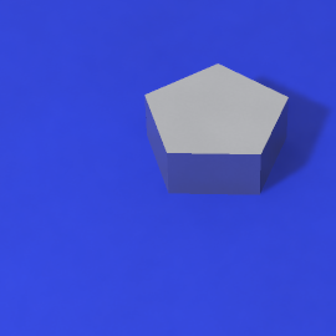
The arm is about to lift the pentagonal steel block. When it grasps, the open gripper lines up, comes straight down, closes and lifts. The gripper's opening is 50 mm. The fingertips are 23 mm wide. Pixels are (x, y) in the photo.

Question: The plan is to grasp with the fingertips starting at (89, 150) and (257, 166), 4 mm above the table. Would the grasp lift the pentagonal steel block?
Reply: No
